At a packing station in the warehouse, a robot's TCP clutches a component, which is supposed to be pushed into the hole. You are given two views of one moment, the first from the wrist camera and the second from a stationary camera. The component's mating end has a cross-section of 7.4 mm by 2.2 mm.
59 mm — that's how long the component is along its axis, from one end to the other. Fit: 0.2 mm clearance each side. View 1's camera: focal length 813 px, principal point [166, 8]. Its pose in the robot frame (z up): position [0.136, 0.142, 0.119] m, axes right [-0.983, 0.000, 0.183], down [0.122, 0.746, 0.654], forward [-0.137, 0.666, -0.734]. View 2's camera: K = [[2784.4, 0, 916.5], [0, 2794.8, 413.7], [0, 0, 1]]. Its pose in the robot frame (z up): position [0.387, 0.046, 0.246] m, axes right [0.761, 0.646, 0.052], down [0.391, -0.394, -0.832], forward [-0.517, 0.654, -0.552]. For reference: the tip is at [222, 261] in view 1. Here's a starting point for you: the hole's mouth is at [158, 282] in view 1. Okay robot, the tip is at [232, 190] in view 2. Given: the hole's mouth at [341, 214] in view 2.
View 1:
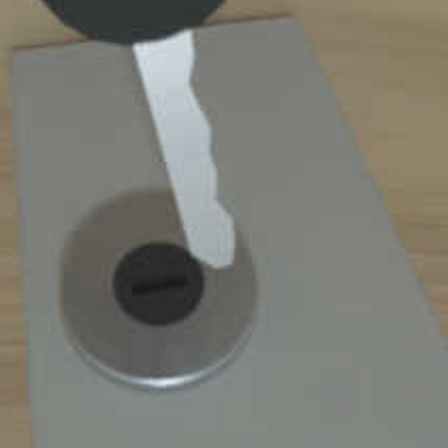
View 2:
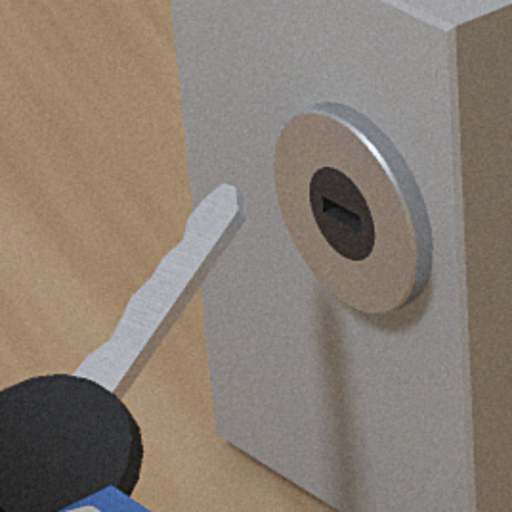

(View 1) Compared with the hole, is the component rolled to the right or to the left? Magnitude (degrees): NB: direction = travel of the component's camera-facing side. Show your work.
Across its tip, its midline runs from [214, 264] to [230, 259]
Matched to the hole, that would run from [214, 264] to [230, 259]
So it's rolled about 0°
So: 0 deg
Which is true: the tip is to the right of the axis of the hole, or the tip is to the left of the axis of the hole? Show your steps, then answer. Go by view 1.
Tip at [222, 261], hole at [158, 282]
Gap along the axis ≈ 11.5 mm
Pushed straight in, it lands at [218, 305]
Its miss has a component of 60.7 px to the right
Scale that way ≈ 6.97 px/mm
Offset = 60.7 / 6.97 = 8.7 mm
So: Right
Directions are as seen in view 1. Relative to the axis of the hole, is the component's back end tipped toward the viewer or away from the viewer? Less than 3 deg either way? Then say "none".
Away
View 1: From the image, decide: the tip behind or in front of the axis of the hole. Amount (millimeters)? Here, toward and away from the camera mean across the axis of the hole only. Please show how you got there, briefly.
View 1: tip at [222, 261], hole at [158, 282]
View 2: tip at [232, 190], hole at [341, 214]
Let g be the gap along the axis, d the offset away from view 1's camera, and s the offset to the right in view 1
s ≈ 8.7 mm
In view 1 it looks 2.5 mm out along the axis: 0.5 g + 0.87 d - 0.06 s = 2.5
In view 2 it looks 11.5 mm out along the axis: 0.84 g + 0.41 d + 0.35 s = 11.5
Solving: g = 11.6 mm, d = -3.2 mm
So: 3.2 mm in front
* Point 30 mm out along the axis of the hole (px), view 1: [157, 152]
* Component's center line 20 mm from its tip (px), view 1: [185, 124]
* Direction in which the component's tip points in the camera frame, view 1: [0.25, 0.94, 0.23]
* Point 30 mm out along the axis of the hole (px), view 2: [156, 296]
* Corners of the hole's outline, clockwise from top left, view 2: [322, 195], [360, 215], [361, 233], [323, 212]
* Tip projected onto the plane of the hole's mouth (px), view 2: [301, 160]
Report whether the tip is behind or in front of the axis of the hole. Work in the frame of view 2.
Behind
